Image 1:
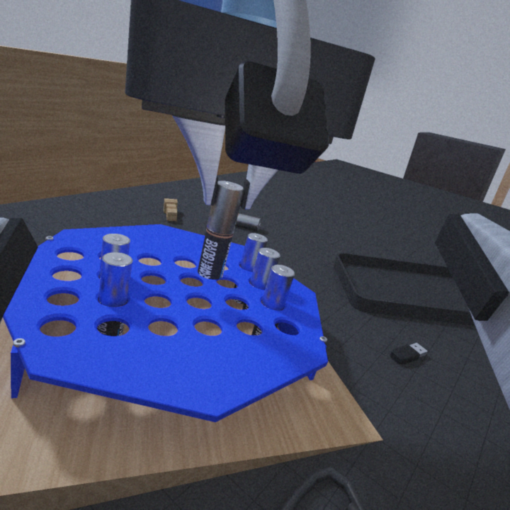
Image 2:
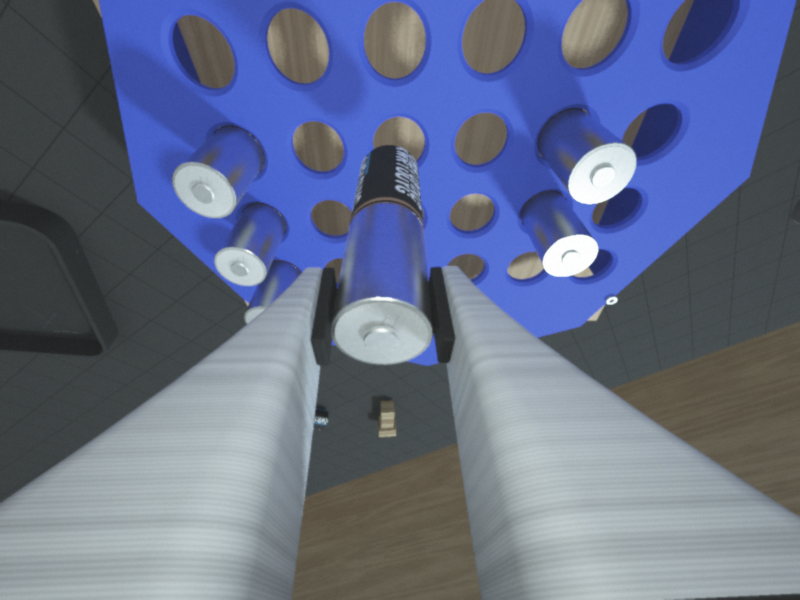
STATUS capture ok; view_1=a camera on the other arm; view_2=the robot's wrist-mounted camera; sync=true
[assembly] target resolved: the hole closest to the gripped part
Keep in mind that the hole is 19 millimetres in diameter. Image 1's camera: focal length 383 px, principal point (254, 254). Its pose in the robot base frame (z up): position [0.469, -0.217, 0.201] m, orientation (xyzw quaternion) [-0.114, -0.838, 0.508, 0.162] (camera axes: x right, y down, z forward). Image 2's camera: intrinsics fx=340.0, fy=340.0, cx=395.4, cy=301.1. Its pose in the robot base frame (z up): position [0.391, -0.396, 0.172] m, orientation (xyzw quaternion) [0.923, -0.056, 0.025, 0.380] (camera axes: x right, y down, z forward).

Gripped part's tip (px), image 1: (210, 273)
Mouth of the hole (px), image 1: (199, 300)
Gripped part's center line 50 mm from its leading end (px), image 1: (225, 207)
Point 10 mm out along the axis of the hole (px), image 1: (202, 288)
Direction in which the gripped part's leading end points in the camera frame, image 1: [-0.25, 0.89, 0.39]
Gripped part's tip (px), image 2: (389, 174)
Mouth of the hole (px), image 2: (398, 146)
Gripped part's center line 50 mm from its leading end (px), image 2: (384, 280)
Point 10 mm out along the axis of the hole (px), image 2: (398, 158)
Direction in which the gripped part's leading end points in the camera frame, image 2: [0.01, -0.70, 0.71]
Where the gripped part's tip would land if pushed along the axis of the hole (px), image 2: (390, 146)
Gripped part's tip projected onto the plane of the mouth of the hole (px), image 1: (203, 300)
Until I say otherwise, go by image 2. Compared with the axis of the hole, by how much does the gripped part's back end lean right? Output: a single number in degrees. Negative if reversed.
0
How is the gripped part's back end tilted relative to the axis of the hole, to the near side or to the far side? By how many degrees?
0°
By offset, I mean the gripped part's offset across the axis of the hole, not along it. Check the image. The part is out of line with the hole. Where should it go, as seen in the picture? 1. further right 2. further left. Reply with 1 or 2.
1
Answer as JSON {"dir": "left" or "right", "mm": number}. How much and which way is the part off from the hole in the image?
{"dir": "left", "mm": 2.9}
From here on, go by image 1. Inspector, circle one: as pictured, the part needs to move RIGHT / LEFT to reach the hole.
Left
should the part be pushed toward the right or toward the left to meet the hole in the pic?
toward the left
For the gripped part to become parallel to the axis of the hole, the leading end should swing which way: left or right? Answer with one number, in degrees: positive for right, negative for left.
0
